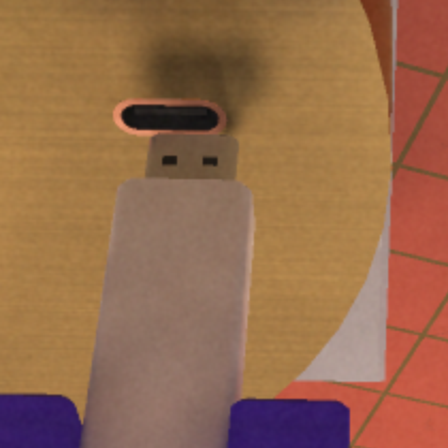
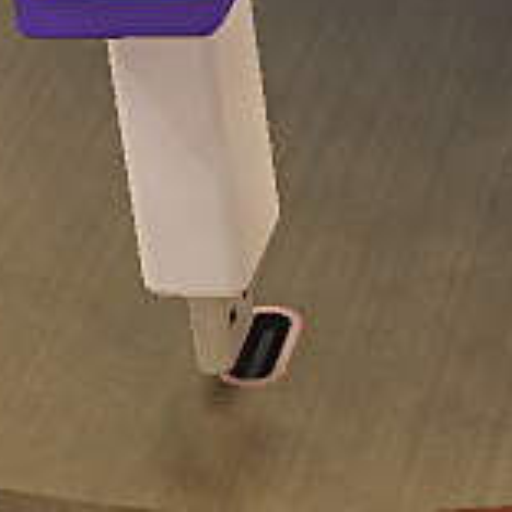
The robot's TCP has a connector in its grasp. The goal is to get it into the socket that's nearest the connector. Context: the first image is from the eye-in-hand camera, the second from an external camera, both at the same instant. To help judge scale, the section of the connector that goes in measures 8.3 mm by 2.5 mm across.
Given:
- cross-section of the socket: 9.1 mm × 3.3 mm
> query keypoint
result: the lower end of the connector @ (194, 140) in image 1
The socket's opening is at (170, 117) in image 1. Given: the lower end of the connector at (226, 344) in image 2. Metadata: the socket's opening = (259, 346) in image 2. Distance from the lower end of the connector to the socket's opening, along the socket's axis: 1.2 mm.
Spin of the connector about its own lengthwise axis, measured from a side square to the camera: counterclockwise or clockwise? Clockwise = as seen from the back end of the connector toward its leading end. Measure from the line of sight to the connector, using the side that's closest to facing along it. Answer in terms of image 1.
counterclockwise
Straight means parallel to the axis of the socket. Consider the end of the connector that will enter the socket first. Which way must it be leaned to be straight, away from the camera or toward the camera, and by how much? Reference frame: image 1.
Away from the camera, 6°
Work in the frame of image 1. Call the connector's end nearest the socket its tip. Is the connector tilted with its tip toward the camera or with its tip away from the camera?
It's tilted 6° with its tip toward the camera.
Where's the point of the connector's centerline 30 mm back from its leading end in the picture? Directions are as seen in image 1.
(162, 430)
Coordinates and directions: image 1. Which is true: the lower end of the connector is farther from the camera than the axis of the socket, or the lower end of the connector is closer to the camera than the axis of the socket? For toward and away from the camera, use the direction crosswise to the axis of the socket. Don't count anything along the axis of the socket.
farther
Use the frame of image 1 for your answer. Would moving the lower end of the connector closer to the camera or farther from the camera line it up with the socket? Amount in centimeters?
closer, 0.13 cm
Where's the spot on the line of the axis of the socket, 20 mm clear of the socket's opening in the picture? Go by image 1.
(145, 286)
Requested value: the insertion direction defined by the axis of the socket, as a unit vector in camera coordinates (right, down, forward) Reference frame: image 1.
[0.02, -0.77, 0.63]
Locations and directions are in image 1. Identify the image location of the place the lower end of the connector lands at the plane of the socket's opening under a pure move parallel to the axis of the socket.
(195, 131)
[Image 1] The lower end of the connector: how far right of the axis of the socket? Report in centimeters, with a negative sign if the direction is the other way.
0.25
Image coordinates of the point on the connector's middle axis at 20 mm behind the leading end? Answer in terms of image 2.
(188, 82)
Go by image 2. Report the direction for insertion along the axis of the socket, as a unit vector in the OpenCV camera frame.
[0.05, 0.93, 0.36]
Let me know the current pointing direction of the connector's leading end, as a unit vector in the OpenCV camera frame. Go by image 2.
[0.14, 0.93, 0.33]
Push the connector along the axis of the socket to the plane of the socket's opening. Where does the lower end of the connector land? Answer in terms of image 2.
(227, 360)
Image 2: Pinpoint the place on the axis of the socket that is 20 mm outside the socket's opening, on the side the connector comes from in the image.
(251, 87)
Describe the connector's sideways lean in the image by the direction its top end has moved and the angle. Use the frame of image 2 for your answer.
Left, 5°
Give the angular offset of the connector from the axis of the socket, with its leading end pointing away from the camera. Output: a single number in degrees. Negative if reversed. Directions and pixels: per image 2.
-1
